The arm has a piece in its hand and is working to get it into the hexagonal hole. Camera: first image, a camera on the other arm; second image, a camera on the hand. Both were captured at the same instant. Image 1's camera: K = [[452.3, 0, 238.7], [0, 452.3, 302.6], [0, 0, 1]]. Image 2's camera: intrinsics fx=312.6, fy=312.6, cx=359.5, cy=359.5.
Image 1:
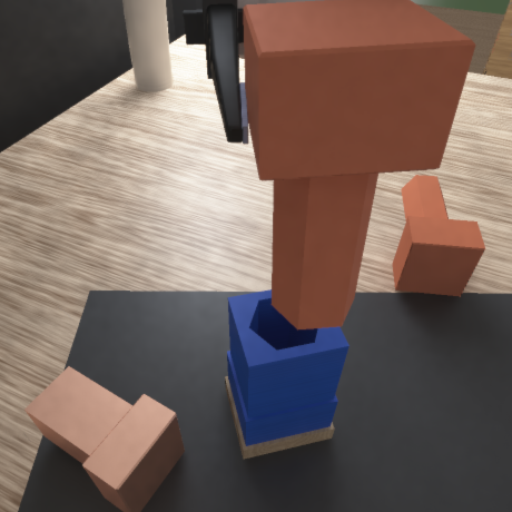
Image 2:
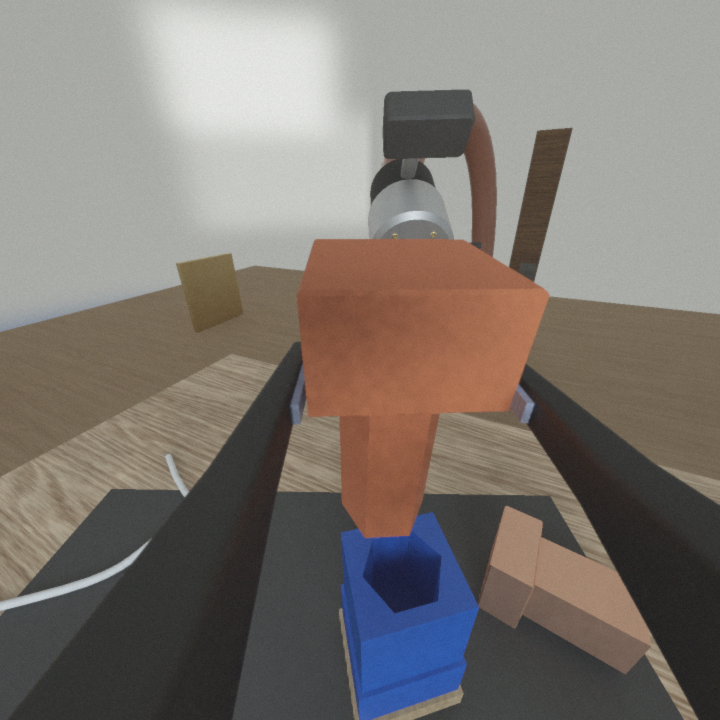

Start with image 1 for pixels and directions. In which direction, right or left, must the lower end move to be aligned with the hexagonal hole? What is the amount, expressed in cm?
1.3 cm left

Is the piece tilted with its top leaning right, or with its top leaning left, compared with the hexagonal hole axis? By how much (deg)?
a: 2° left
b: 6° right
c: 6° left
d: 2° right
a

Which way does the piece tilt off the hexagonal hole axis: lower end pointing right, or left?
right

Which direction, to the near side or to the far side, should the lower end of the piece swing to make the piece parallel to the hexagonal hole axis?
far side

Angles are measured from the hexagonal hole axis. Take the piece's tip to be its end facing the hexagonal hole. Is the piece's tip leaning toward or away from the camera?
It's leaning toward the camera.

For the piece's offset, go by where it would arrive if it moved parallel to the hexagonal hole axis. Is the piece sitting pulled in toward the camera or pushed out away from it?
Pulled in toward the camera, 12 mm.

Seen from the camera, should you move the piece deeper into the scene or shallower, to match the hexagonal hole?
Deeper

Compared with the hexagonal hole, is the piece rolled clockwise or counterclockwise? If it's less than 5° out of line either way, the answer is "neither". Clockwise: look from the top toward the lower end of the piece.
clockwise

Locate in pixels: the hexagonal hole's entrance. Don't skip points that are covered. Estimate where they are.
x=285, y=320

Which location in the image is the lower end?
x=312, y=303

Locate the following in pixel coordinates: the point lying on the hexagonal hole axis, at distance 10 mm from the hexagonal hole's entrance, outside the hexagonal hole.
x=286, y=308

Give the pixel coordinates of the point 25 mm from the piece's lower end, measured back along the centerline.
x=316, y=263

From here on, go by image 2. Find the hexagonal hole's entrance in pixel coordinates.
x=402, y=566

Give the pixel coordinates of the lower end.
x=382, y=502

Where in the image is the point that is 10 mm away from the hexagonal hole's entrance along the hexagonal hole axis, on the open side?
x=404, y=554

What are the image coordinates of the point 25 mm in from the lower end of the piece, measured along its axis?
x=385, y=469

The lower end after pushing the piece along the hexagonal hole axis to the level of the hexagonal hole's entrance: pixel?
x=381, y=539

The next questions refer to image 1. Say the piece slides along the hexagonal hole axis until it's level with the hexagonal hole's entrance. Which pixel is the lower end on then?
x=306, y=340
